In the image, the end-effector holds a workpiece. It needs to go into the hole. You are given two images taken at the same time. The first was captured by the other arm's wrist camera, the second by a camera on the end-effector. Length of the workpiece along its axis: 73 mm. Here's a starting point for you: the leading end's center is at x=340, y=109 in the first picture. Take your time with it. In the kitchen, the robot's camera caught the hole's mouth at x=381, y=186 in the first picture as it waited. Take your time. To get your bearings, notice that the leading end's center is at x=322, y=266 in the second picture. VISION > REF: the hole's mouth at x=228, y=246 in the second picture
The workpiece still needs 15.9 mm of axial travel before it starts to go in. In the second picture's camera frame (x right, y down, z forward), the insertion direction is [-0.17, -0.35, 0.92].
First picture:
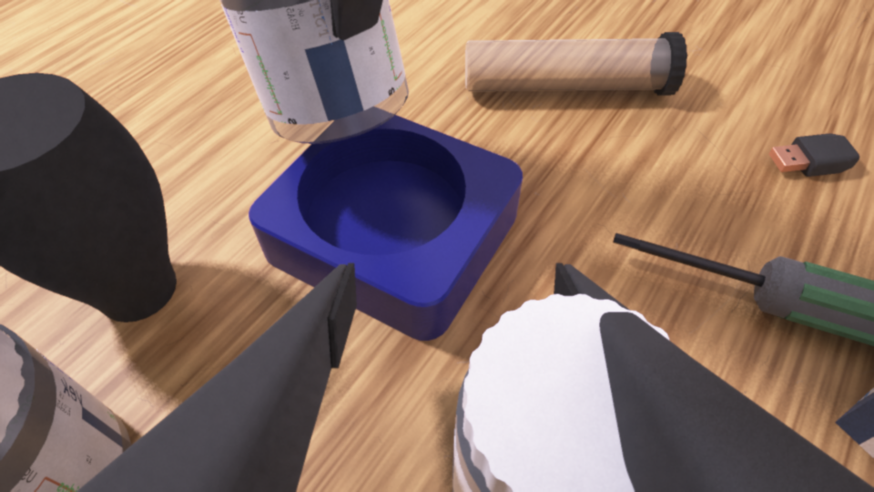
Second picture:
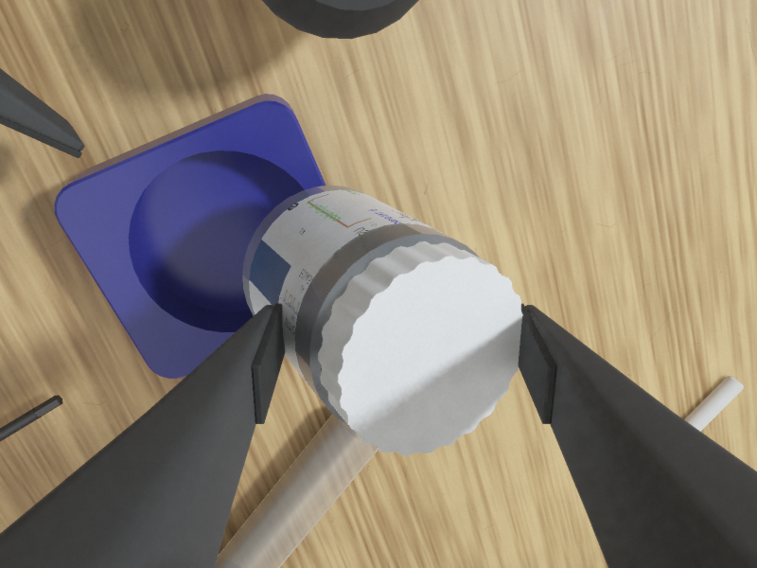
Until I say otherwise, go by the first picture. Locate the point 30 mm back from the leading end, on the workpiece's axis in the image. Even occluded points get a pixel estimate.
x=317, y=34
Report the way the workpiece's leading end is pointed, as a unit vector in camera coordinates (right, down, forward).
[0.18, 0.76, 0.63]
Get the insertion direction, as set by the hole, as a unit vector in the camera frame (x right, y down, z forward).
[0.00, 0.59, 0.81]
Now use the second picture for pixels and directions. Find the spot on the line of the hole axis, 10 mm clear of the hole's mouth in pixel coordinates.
x=227, y=255
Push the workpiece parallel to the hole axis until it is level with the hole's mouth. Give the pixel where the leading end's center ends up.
x=318, y=252
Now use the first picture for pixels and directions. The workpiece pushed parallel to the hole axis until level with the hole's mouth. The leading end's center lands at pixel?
x=346, y=138
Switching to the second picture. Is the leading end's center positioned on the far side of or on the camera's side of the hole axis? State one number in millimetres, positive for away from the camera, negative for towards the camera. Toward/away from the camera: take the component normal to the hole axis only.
4.8
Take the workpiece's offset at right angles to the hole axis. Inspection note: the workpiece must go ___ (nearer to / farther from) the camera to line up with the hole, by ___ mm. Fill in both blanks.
Nearer to, 4.8 mm
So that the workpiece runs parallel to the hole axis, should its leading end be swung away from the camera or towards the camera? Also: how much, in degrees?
Away, 1 degree
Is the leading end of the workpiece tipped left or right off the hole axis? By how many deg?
Left, 17 degrees
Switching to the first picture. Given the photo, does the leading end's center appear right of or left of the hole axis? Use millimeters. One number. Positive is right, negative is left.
-11.4
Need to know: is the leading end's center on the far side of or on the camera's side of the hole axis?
Far side
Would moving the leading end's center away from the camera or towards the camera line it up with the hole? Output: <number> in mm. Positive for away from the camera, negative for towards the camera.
-29.3
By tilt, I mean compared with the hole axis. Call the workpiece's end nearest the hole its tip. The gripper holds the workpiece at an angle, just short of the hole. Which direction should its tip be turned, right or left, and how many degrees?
Left, 7 degrees
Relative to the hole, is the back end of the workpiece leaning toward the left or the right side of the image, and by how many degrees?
Toward the left side, 7 degrees
